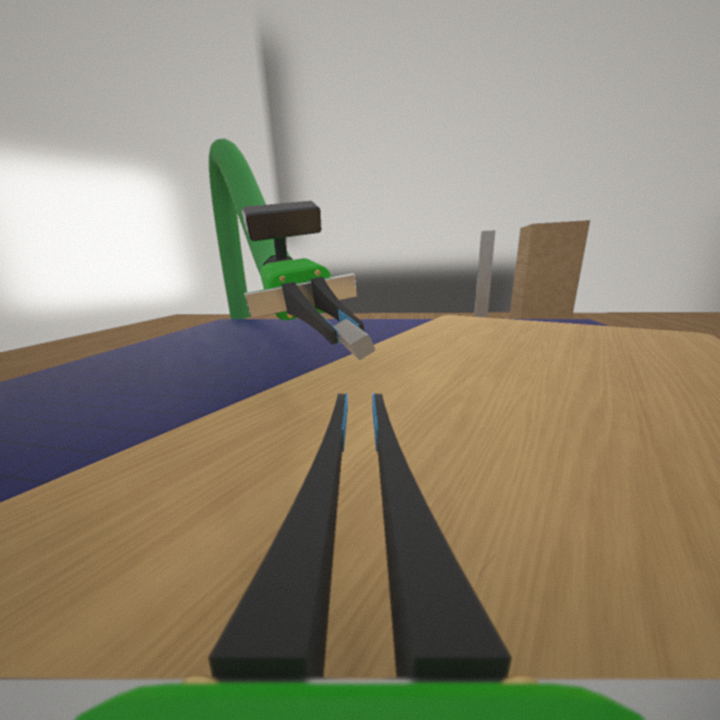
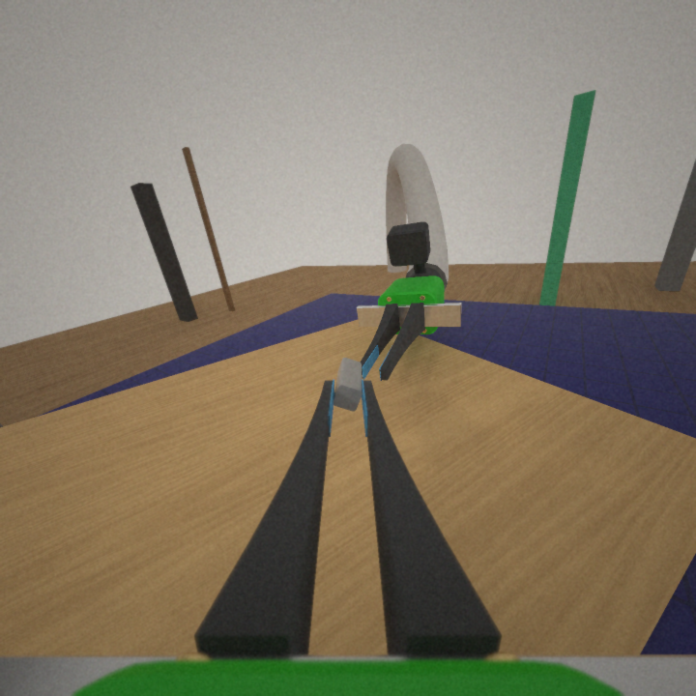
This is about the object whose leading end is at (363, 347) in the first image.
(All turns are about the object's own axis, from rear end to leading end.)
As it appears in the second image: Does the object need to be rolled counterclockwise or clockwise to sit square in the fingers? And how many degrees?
18 degrees counterclockwise
